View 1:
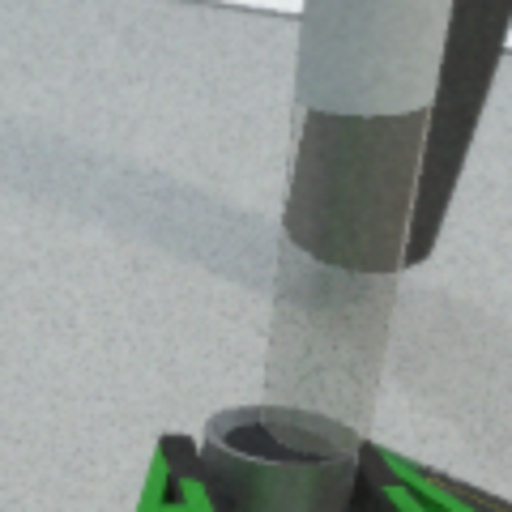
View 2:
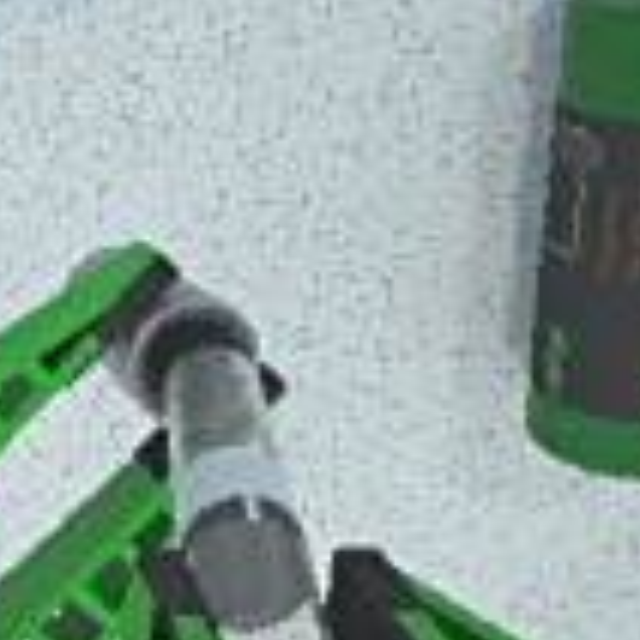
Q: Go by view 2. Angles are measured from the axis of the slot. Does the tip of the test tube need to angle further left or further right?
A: Further left

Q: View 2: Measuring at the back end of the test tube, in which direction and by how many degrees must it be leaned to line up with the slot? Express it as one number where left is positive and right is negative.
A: -11.1°

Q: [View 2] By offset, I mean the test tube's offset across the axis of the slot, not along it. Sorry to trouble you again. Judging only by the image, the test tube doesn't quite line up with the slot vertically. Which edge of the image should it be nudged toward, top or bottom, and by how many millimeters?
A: Top, 3.8 mm

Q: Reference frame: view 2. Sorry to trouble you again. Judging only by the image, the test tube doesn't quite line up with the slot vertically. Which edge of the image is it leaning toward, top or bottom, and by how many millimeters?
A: Bottom, 3.8 mm

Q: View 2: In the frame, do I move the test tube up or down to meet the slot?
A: up

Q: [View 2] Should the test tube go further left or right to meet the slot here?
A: left

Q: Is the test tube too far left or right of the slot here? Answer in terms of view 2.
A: right

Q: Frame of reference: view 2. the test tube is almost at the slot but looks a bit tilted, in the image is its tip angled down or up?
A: its tip is angled up.

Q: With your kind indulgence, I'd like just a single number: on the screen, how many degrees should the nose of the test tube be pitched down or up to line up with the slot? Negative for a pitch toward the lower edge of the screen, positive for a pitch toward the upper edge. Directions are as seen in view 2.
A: -5.6°
